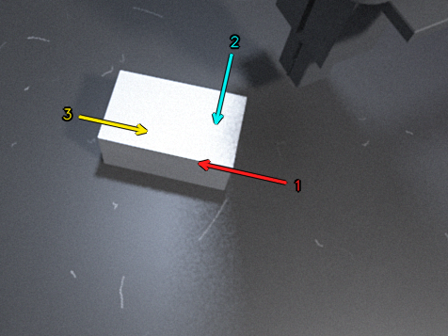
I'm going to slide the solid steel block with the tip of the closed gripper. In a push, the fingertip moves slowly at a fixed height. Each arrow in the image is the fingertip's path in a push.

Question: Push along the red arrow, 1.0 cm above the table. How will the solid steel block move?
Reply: It slides, and turns clockwise by about 15° (seen from above).

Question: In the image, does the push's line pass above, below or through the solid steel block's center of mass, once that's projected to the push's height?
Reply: Below it

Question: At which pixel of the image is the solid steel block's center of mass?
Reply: [173, 131]

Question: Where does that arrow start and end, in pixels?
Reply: From [285, 182] to [200, 163]
